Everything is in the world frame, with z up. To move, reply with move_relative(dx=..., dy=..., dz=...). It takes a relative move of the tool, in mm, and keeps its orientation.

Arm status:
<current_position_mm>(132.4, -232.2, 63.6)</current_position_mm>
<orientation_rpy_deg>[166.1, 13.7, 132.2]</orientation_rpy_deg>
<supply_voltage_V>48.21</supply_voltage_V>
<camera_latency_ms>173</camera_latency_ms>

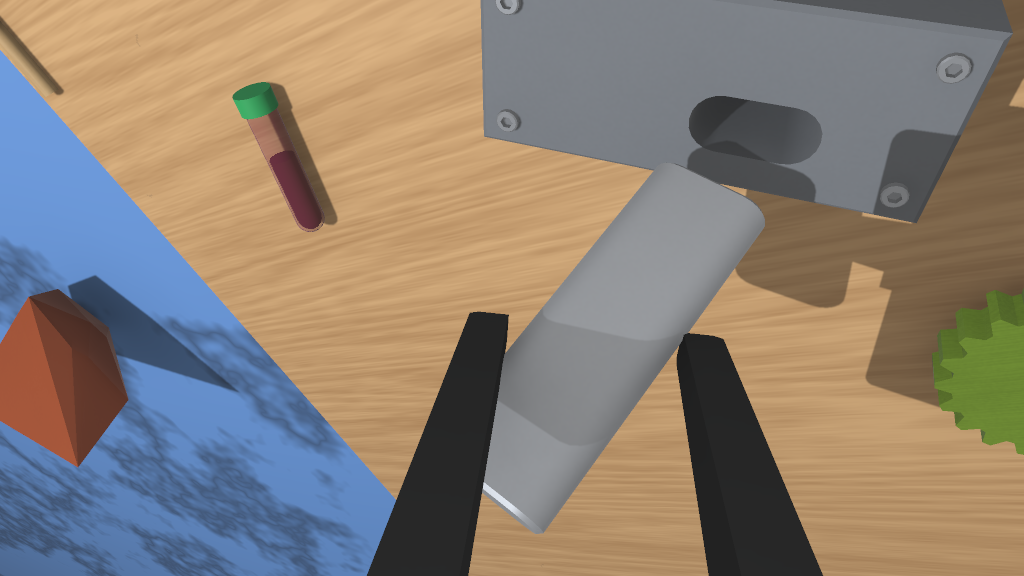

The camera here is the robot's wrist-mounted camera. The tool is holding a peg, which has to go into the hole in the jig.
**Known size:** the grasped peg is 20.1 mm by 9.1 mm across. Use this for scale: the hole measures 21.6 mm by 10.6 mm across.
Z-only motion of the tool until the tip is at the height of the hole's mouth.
move_relative(dx=0.0, dy=0.0, dz=-12.3)
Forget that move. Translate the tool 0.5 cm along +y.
move_relative(dx=0.0, dy=5.0, dz=0.0)
